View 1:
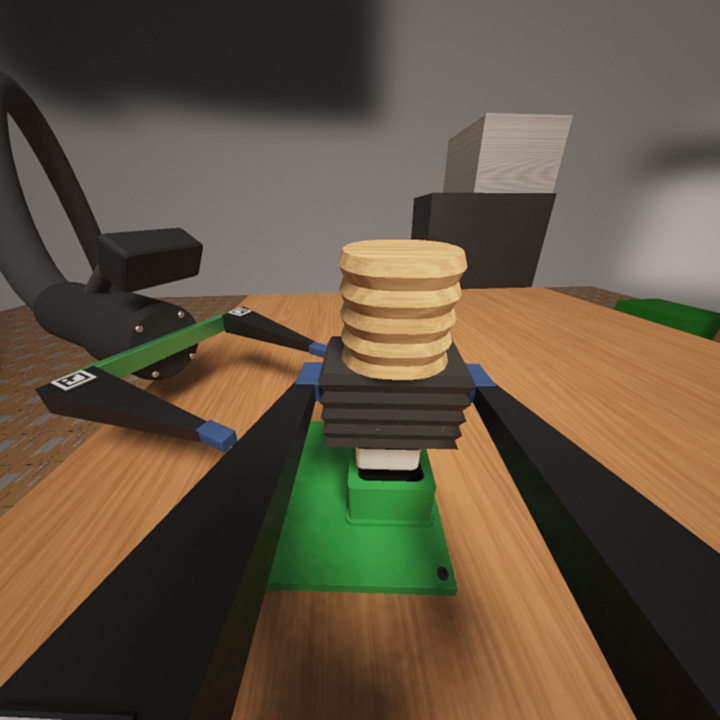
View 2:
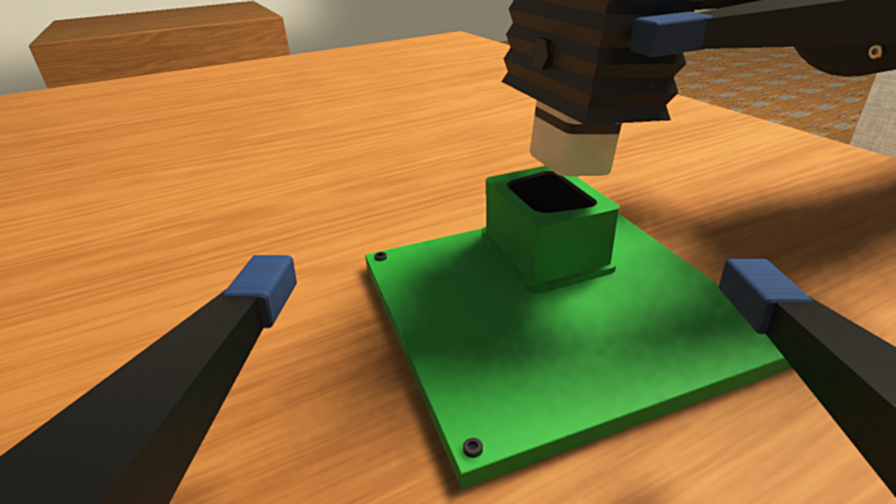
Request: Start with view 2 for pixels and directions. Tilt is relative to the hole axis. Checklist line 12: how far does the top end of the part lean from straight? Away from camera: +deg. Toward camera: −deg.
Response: 4°
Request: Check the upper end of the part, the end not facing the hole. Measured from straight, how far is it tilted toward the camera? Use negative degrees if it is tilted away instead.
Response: -4°
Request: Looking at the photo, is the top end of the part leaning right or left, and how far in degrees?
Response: Right, 5°
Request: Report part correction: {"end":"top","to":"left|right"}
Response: {"end":"top","to":"left"}
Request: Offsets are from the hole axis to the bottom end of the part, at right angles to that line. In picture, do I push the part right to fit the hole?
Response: No
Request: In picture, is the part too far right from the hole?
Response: Yes
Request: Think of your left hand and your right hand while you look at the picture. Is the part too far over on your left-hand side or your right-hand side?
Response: It's too far over on the right-hand side.
